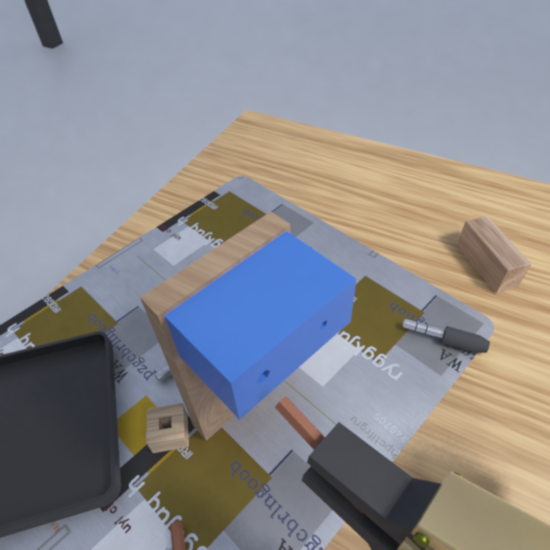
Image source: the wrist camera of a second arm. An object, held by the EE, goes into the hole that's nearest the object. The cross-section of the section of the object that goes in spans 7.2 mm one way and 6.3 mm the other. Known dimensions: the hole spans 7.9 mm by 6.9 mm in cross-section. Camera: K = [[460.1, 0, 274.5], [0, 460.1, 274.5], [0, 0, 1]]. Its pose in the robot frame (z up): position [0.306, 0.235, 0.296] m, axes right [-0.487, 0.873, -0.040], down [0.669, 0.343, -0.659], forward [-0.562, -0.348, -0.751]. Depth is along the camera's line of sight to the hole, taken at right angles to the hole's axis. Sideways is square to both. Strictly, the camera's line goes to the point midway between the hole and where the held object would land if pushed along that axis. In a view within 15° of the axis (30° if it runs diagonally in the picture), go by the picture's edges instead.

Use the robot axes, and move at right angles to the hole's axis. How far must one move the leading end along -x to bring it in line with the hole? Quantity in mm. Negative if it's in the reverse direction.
2.7

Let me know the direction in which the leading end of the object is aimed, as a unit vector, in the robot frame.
[-0.29, -0.94, 0.19]

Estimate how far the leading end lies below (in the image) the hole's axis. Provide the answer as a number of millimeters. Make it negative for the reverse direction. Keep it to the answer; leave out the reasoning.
2.5

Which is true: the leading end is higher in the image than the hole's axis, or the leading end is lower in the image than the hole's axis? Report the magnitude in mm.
2.5 mm lower

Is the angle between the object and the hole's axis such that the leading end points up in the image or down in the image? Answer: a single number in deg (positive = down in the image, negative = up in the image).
-3.3

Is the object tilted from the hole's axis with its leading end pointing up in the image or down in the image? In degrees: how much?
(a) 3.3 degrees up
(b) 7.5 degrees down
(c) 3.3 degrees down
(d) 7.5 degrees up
a

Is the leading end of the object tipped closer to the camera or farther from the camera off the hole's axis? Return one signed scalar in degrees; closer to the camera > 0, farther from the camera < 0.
10.2

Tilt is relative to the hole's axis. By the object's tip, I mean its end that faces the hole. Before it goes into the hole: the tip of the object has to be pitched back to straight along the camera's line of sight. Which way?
Away from the lens

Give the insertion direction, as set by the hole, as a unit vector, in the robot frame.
[-0.30, -0.95, 0.00]

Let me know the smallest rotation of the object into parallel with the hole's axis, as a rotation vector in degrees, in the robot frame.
[10, -3, 0]

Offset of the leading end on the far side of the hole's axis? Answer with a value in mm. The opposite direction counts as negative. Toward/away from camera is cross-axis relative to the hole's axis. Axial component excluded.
-1.3
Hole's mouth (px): (263, 376)
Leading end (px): (280, 401)
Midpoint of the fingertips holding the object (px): (319, 451)
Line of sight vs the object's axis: 80.8 degrees
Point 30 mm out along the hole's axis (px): (314, 425)
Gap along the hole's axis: 13.7 mm
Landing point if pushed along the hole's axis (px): (258, 380)
